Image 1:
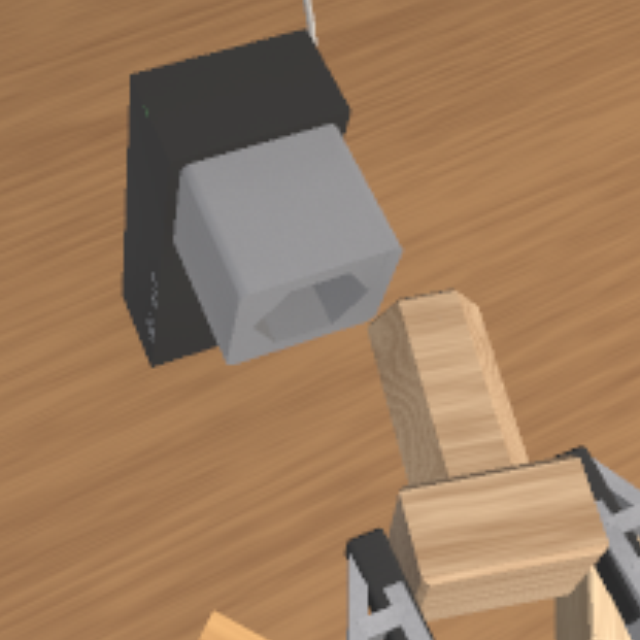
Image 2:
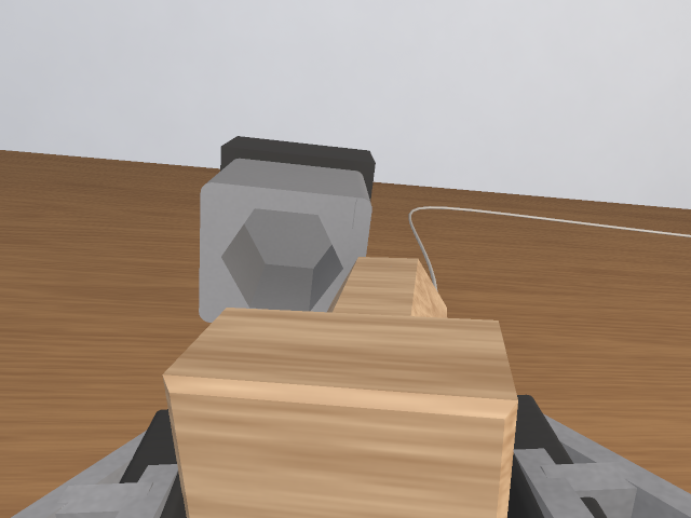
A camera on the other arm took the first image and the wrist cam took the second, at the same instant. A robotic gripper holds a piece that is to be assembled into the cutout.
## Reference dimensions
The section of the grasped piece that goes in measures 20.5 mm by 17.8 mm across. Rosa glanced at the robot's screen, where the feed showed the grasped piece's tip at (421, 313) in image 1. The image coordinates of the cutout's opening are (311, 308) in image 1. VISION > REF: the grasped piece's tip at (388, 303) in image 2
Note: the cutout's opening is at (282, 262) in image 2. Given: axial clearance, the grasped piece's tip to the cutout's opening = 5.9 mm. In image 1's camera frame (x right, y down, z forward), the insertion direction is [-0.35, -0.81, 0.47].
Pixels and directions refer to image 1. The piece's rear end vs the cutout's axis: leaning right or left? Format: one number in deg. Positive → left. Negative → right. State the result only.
11
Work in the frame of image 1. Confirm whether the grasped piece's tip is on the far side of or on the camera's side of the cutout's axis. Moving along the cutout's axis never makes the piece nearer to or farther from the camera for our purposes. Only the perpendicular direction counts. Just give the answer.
Far side
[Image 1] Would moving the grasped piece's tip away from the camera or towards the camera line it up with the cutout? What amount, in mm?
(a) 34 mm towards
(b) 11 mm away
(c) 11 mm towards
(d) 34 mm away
c
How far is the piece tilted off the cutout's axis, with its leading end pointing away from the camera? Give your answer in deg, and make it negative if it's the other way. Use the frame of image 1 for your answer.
4
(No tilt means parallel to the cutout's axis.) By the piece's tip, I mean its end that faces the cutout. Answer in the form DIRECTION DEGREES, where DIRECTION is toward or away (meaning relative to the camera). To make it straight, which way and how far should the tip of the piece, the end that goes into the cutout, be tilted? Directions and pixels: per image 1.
toward 4
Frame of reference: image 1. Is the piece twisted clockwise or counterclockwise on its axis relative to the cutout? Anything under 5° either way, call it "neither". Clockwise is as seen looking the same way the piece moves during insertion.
Counterclockwise
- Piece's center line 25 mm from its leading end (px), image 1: (460, 443)
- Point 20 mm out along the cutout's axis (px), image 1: (359, 408)
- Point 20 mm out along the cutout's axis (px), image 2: (269, 309)
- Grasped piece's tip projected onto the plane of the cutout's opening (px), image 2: (385, 290)
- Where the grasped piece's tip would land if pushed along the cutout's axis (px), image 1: (407, 286)
